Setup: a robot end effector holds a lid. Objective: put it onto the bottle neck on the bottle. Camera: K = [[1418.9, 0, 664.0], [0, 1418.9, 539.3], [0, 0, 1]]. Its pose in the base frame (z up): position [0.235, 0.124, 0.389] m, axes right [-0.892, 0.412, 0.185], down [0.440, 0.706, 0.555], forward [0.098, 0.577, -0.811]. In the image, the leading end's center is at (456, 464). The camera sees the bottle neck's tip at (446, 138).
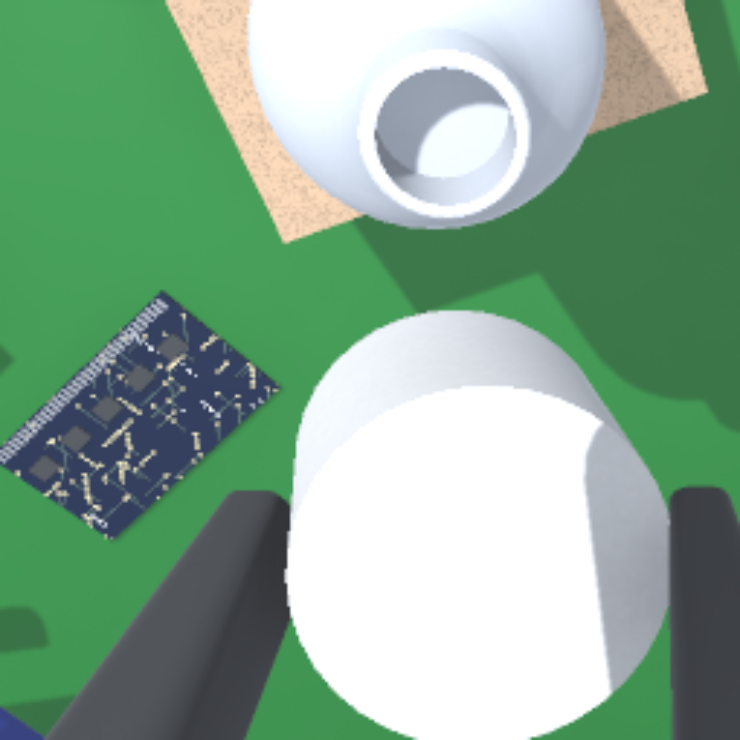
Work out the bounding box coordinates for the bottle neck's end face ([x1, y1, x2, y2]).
[362, 55, 528, 216]

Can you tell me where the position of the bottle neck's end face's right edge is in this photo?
(527, 128)

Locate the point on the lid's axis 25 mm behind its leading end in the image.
(482, 562)

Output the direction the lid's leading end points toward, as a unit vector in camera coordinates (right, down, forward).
[-0.21, -0.35, 0.91]

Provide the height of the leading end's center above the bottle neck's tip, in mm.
76.9 mm

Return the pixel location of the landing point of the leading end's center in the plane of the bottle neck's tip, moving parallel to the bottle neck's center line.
(419, 177)

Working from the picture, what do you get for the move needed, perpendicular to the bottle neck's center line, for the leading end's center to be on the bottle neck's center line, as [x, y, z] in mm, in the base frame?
[-5.8, -2.9, 0.0]

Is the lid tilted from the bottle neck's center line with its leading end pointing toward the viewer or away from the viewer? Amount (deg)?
Away, 13.1 degrees

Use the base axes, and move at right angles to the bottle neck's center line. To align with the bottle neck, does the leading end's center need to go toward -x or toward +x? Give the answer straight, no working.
-x

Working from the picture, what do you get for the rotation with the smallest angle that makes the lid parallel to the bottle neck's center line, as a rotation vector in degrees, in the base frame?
[-11, 7, 0]

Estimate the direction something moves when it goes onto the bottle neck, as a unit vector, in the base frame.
[0.00, 0.00, -1.00]

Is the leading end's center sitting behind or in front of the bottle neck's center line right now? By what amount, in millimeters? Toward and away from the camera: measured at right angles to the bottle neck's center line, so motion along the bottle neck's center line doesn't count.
Behind, 4.9 mm
